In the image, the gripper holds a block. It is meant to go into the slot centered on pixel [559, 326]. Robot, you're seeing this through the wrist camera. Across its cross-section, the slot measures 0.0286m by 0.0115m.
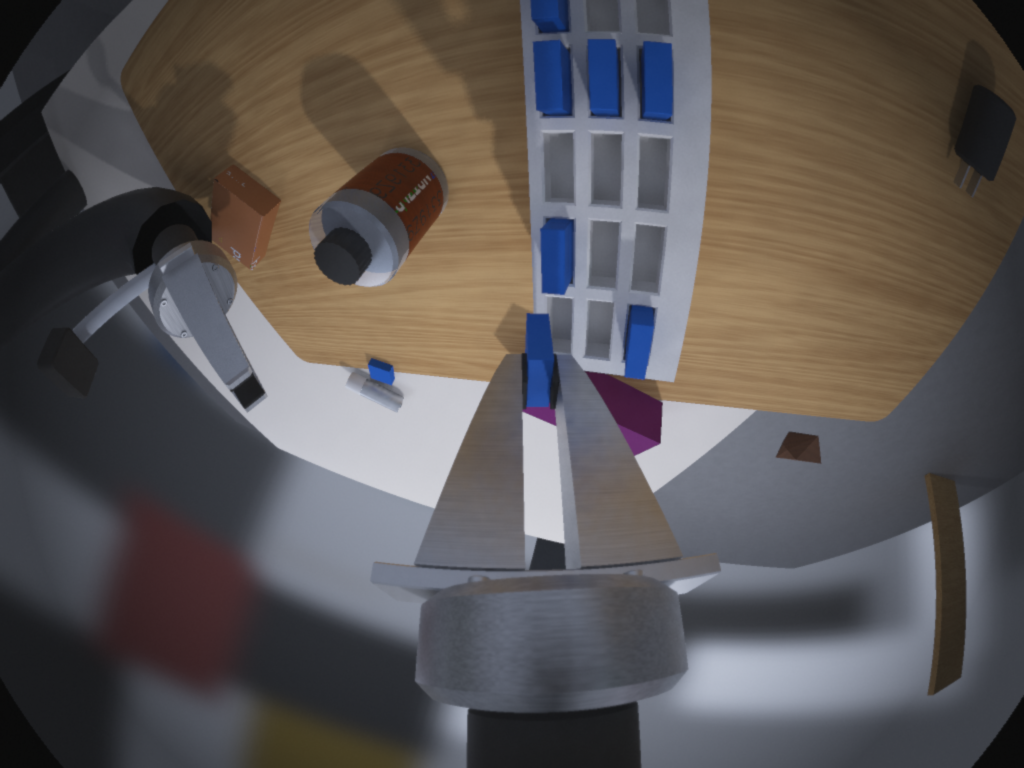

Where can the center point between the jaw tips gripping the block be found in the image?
(537, 367)
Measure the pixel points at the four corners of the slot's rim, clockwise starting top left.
(546, 297), (572, 299), (570, 354), (546, 352)
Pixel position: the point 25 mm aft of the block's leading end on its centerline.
(538, 378)
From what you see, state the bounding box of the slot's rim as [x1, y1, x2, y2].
[546, 297, 572, 354]
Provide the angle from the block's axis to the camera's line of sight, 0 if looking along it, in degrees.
39°
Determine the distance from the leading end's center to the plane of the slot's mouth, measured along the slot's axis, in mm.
11.9 mm
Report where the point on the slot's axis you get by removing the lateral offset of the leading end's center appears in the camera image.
(554, 339)
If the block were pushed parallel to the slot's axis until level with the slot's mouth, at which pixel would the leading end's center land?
(542, 325)
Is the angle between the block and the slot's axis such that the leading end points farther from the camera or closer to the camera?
closer
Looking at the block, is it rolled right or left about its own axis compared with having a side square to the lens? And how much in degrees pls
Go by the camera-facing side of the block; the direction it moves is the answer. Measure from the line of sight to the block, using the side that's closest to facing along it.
right, 6°
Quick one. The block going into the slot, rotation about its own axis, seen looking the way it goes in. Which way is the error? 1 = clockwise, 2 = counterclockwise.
1
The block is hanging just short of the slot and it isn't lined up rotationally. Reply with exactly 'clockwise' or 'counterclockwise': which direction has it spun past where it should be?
clockwise
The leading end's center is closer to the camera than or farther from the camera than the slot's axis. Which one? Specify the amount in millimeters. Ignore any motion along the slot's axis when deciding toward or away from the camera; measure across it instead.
farther, 2.7 mm
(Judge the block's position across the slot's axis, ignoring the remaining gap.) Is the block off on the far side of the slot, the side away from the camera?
Yes
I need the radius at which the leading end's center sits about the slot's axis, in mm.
7.9 mm
